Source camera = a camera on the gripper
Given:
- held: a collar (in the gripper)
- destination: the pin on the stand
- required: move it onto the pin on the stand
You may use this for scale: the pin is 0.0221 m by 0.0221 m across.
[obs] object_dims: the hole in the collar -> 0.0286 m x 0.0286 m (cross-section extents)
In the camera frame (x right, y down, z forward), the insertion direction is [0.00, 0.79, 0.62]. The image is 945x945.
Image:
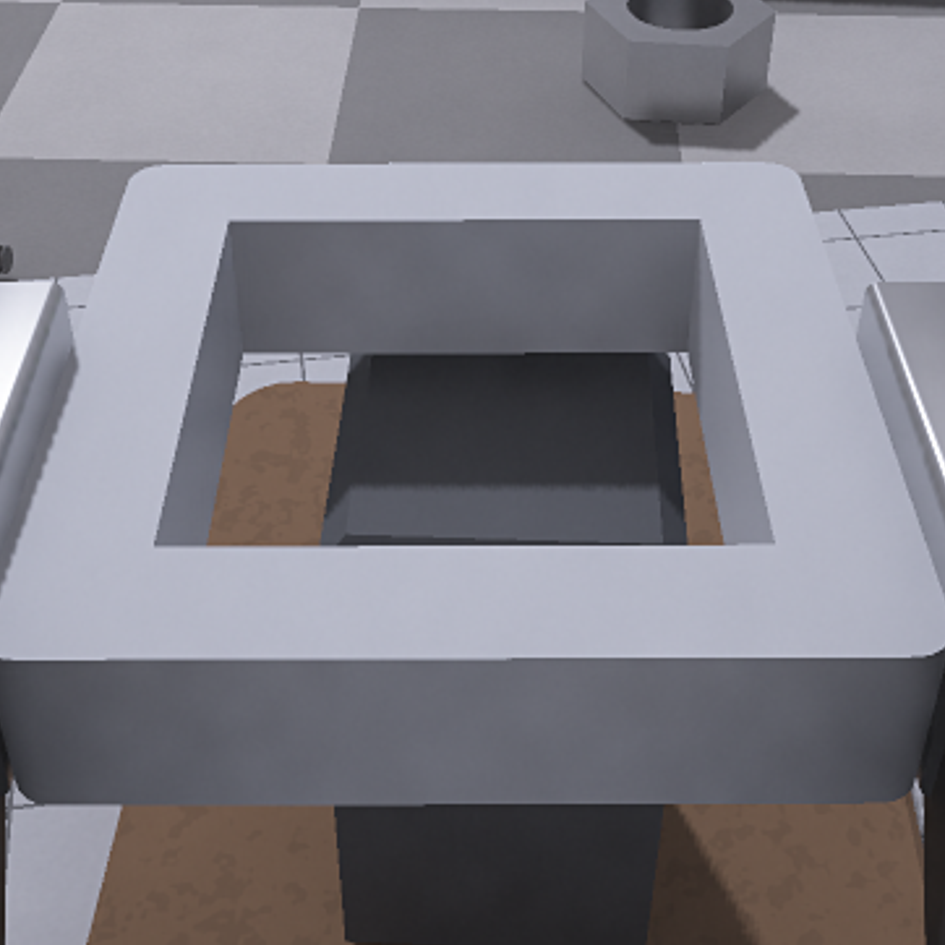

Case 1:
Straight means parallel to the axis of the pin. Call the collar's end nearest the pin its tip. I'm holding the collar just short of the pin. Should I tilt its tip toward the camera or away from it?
Away from the camera.
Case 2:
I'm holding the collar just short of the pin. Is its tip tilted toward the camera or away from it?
Toward the camera.
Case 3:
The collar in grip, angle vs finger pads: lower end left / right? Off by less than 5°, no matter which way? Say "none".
none
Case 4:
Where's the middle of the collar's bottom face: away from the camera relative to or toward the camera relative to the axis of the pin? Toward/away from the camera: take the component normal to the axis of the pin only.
toward
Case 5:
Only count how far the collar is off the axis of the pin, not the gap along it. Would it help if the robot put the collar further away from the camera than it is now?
Yes
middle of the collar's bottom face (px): [465, 501]
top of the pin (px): [507, 435]
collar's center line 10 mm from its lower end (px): [464, 361]
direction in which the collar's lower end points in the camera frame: [0.00, 0.81, 0.59]
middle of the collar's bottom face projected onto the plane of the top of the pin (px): [465, 542]
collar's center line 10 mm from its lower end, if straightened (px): [465, 364]
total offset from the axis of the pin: 10 mm
